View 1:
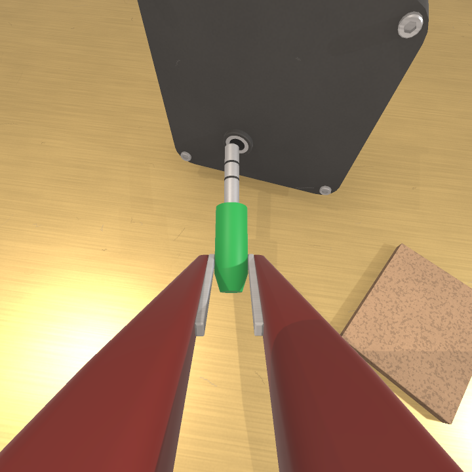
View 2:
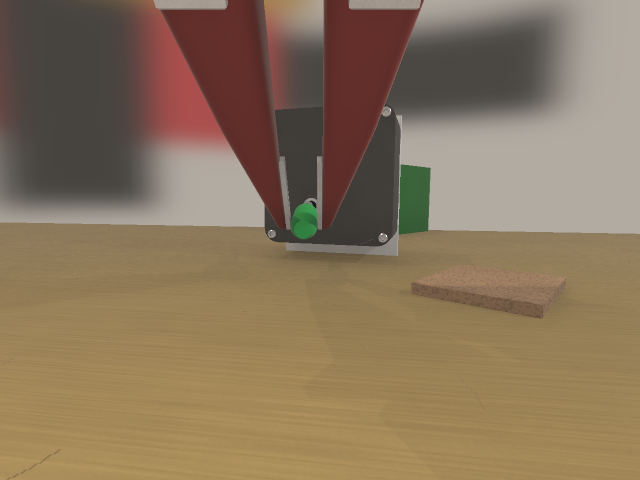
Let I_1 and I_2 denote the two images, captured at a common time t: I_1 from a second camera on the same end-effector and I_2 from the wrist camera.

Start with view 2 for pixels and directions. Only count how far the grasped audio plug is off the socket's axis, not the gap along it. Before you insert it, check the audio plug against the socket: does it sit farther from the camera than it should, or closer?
Farther
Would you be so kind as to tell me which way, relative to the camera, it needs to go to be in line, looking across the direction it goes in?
Toward the camera
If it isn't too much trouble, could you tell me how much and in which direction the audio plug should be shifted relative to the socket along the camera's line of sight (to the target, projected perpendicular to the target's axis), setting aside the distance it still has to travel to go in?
1.9 mm toward the camera
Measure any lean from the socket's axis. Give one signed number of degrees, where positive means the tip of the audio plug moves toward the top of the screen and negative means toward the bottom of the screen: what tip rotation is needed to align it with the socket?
-10
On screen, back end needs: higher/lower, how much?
Higher, 10°
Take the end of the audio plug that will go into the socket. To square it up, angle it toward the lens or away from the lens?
Toward the lens
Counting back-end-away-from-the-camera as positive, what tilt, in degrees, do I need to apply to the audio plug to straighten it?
16 degrees
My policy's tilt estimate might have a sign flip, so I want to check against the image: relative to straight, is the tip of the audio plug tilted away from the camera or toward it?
The tip is tilted away from the camera.
